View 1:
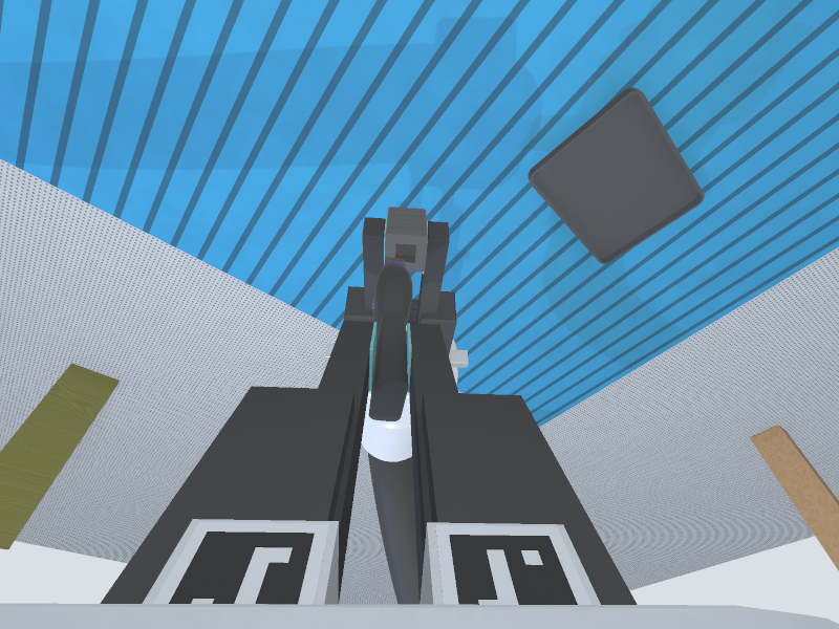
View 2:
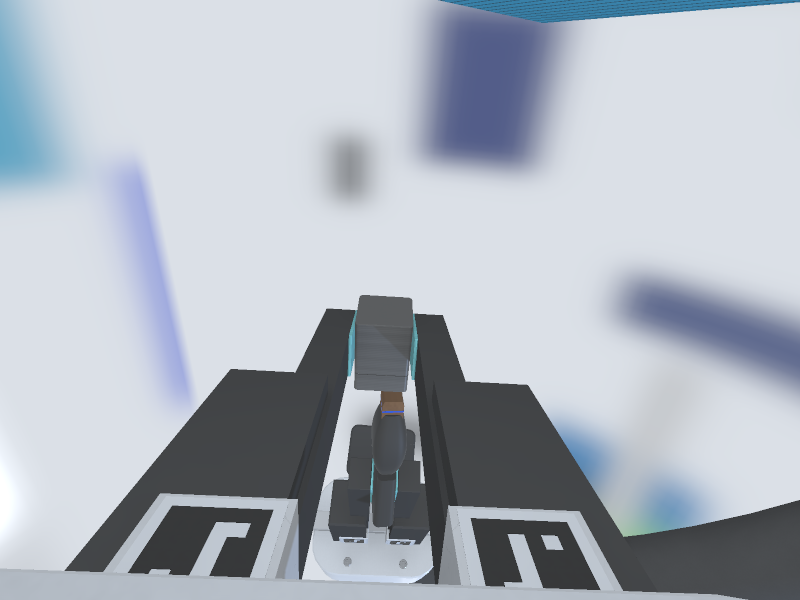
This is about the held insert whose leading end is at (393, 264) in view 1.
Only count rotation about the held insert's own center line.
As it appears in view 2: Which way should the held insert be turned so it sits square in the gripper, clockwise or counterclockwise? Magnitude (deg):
6° clockwise
